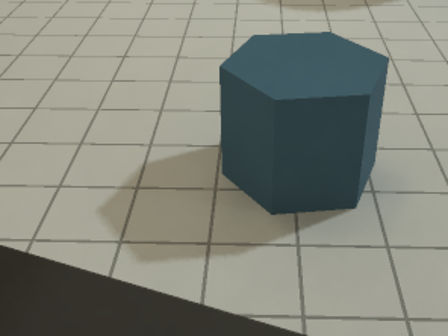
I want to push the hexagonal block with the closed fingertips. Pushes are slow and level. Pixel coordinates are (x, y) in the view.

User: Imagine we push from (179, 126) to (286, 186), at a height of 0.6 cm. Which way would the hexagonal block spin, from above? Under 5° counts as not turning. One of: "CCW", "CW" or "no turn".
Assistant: CCW

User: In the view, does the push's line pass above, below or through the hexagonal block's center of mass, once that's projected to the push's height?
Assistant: Below it
